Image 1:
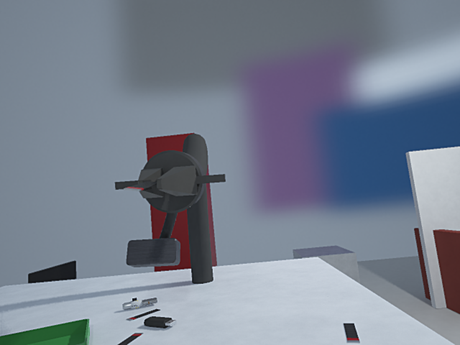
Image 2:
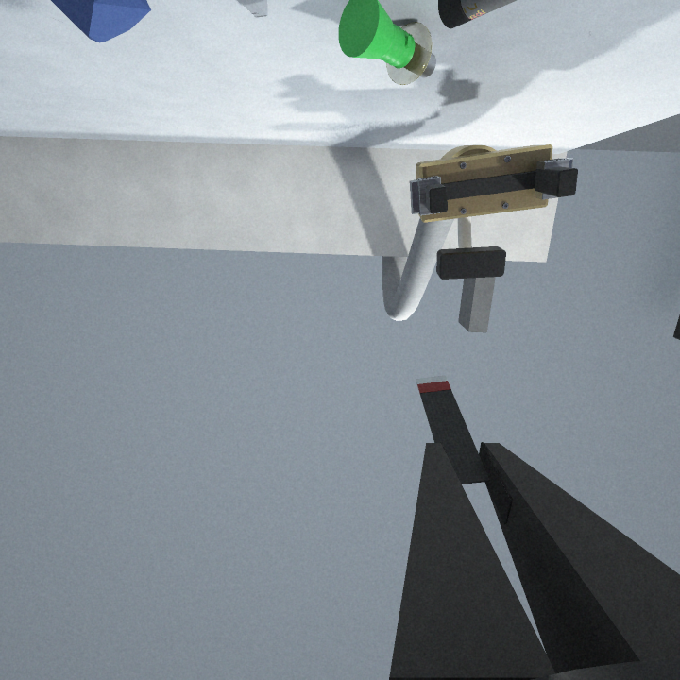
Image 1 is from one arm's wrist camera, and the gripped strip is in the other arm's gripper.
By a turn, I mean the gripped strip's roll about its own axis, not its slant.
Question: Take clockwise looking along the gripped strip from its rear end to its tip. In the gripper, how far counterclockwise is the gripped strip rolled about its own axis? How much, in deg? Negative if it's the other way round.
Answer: +9

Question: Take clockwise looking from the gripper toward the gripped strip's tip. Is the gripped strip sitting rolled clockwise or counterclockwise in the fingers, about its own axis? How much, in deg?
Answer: Counterclockwise, 9 degrees
